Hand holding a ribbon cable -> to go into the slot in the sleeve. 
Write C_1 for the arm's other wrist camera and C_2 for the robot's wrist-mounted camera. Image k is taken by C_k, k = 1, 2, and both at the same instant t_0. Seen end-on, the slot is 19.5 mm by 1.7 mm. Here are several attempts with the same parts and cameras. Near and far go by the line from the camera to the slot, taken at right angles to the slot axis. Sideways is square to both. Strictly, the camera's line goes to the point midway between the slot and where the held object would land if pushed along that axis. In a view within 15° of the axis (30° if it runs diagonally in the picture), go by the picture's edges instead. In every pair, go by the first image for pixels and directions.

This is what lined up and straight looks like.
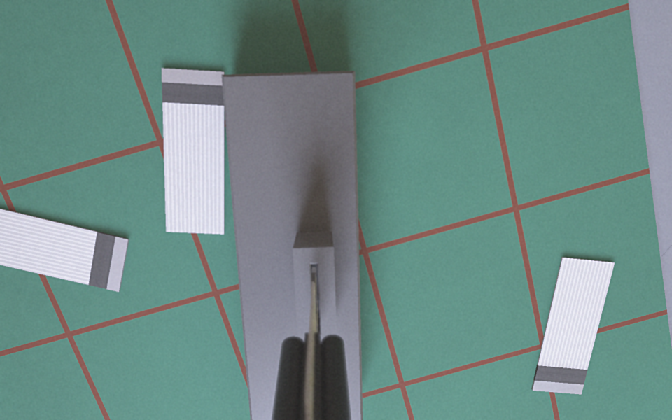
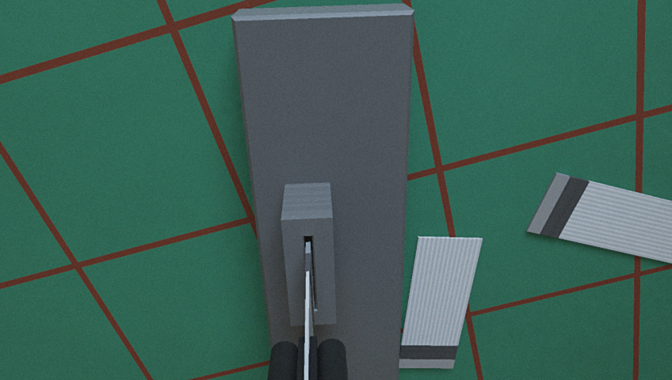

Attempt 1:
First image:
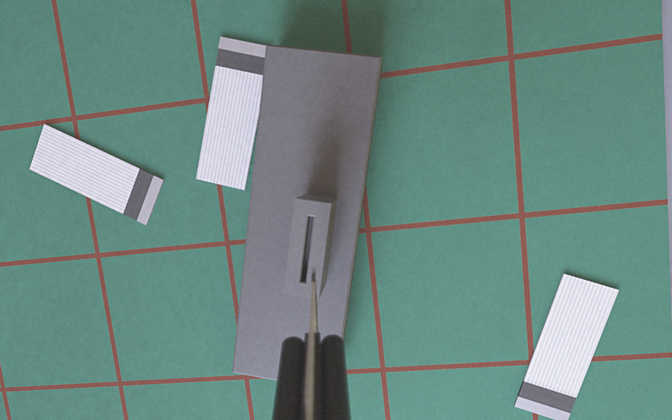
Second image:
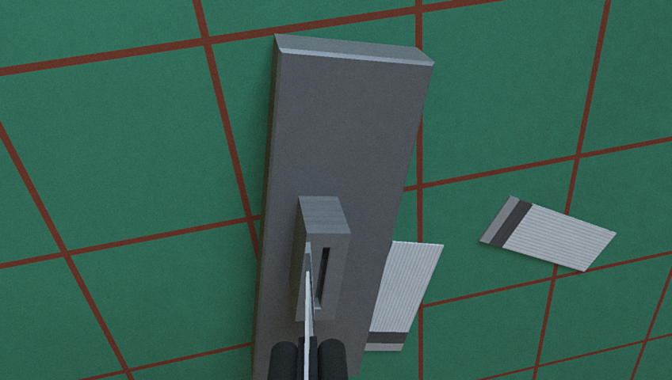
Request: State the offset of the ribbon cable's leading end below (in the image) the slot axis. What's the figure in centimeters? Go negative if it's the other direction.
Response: 1.12
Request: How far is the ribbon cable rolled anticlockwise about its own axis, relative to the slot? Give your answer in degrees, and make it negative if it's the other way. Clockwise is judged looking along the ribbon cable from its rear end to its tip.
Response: 9
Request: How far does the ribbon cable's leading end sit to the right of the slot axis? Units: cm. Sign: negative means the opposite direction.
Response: 0.43
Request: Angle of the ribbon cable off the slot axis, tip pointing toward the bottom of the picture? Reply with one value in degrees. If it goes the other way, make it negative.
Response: -5
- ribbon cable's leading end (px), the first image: (315, 301)
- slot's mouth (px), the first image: (306, 249)

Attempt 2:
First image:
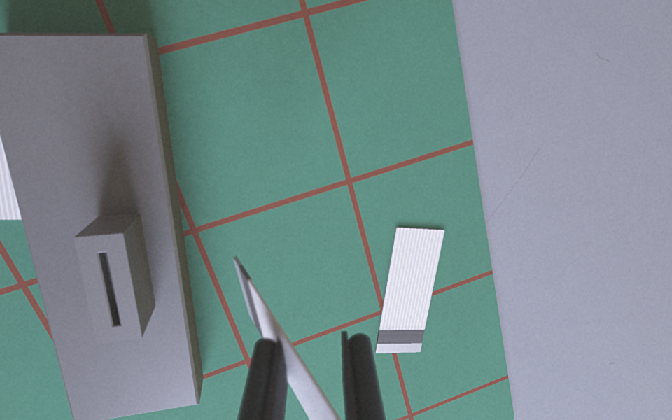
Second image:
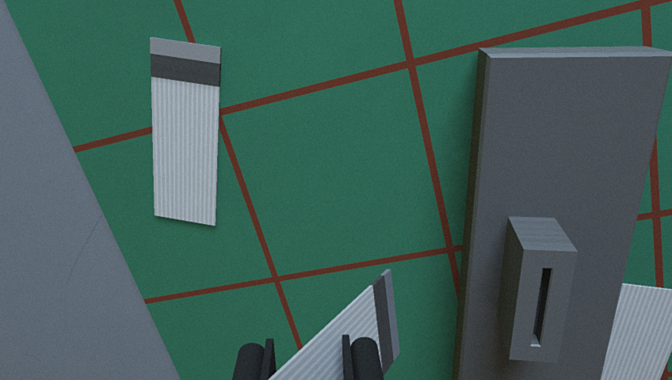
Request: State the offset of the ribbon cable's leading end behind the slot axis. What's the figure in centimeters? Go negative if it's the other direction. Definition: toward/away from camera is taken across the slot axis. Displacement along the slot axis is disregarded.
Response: -1.22
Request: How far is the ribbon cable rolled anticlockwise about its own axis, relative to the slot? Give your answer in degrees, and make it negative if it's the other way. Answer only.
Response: 9
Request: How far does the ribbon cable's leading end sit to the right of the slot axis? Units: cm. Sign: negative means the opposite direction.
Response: 2.91
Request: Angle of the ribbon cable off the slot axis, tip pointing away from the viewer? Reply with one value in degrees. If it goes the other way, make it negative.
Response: -2
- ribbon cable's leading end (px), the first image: (243, 286)
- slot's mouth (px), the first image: (109, 290)
